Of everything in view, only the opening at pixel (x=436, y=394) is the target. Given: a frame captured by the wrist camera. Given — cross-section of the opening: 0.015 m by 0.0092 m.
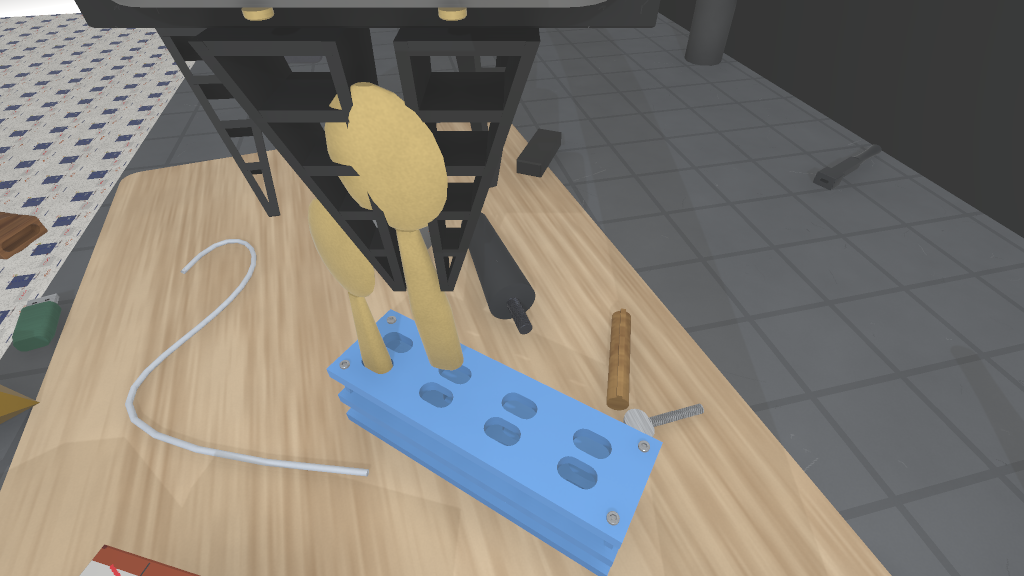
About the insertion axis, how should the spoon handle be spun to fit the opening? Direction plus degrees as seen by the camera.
CW 23.6°
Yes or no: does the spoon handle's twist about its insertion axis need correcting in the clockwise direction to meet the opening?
Yes
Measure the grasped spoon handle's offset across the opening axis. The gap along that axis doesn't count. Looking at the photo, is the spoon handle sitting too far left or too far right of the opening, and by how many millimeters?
Too far right, 6.6 mm
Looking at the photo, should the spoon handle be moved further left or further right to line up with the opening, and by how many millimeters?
Further left, 6.6 mm
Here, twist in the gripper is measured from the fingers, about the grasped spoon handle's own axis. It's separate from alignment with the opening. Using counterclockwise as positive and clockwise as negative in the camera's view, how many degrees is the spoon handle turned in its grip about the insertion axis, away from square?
-7.2°
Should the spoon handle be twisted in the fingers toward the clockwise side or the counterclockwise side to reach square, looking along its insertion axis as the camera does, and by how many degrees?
the counterclockwise side, 7.2 degrees
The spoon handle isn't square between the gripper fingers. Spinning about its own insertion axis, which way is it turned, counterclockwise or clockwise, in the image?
clockwise
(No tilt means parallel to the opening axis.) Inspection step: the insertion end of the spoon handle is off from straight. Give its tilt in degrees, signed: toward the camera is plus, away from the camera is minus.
-7.8°
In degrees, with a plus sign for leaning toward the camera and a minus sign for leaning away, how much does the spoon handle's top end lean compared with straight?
+7.8°
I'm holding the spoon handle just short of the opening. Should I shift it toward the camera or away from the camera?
I should shift it toward the camera.
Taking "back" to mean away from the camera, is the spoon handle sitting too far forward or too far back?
too far back
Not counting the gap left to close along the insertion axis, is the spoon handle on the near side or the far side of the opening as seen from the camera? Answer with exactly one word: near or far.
far
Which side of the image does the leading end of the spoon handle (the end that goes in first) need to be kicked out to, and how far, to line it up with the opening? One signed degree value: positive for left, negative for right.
4.2°
